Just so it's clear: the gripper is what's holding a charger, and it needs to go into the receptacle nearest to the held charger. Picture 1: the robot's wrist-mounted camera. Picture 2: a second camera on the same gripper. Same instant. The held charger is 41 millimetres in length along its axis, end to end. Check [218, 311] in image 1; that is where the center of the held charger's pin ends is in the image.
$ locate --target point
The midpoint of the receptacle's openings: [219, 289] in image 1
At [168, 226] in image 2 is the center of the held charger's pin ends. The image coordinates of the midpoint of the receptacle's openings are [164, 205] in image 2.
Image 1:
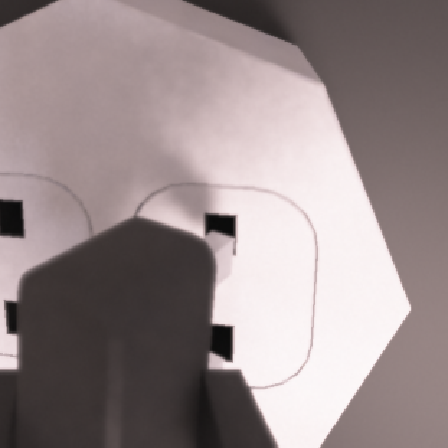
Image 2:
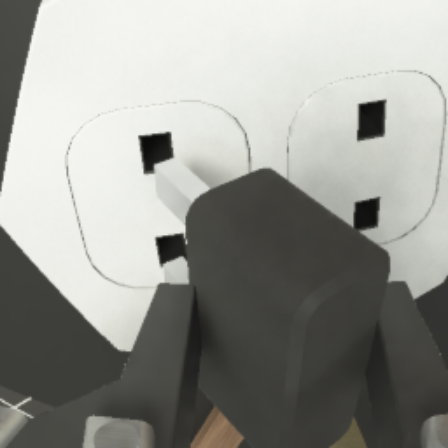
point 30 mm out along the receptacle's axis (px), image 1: [213, 416]
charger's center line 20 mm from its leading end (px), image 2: [237, 297]
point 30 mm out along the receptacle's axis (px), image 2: [186, 324]
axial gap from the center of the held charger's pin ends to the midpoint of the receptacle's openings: 7 mm
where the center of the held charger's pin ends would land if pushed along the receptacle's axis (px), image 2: [164, 204]
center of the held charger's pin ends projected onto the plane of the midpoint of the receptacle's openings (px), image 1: [219, 290]

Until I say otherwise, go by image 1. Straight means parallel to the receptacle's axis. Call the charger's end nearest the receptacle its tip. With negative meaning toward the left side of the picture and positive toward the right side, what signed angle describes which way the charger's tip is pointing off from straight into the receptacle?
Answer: +25°

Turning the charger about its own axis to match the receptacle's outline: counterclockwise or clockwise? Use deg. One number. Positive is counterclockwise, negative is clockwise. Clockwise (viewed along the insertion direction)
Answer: 2

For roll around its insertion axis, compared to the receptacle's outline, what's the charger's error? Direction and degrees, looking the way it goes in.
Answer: Clockwise 2°

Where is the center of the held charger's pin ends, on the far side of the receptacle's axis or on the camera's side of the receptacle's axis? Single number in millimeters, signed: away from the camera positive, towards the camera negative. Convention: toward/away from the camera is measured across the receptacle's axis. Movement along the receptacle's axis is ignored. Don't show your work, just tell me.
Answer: 0

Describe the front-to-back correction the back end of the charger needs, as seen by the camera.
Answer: Leaning away from the camera
